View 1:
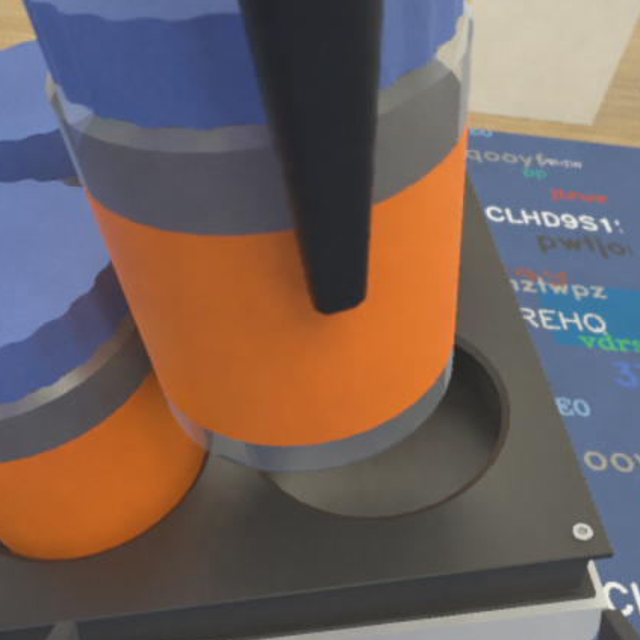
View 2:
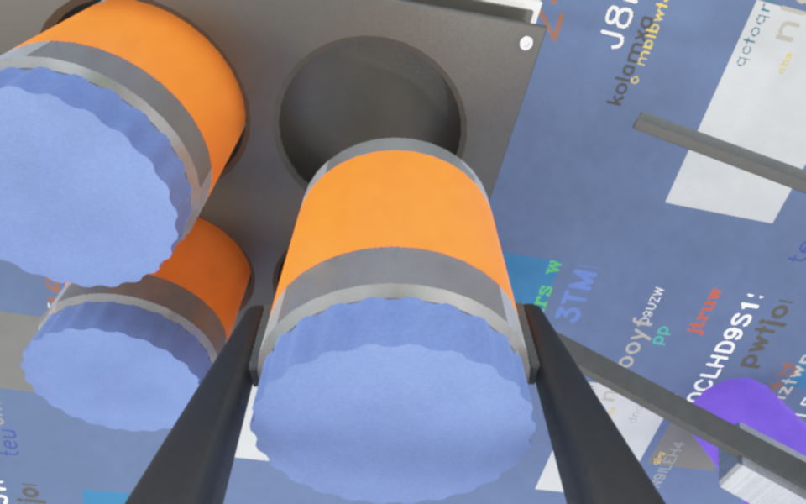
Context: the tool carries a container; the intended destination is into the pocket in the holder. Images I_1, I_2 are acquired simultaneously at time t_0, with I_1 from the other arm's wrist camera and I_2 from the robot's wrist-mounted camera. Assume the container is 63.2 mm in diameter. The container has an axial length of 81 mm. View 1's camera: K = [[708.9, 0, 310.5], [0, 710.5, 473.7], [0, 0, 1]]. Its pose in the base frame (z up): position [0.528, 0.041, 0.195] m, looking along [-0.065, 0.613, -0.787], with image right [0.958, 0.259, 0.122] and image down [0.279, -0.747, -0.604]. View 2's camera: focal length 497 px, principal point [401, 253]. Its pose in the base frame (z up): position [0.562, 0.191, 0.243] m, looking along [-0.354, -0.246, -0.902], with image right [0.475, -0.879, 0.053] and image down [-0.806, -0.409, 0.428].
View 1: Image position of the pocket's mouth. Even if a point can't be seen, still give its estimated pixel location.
[372, 408]

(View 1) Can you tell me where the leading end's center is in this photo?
[307, 365]

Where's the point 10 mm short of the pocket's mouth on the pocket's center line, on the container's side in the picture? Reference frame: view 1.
[370, 382]

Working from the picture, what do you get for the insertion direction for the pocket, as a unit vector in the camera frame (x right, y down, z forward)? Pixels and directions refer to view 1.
[0.13, 0.59, 0.80]

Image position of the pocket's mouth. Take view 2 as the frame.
[370, 136]

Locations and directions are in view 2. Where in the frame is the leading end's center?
[396, 221]

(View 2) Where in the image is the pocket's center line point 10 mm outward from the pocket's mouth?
[369, 149]

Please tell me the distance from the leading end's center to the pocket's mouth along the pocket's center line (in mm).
30.5 mm

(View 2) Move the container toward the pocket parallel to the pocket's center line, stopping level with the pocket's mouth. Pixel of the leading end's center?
[395, 174]

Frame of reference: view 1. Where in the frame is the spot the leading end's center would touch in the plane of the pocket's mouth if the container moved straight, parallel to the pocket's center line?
[323, 449]

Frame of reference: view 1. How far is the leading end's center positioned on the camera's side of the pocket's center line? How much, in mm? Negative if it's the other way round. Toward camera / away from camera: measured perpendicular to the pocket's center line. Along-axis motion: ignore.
11.7

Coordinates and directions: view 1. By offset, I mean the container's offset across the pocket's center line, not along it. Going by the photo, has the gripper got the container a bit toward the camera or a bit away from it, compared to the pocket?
A bit toward the camera, 11.7 mm.

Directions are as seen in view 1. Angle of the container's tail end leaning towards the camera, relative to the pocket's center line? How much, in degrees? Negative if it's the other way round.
-1
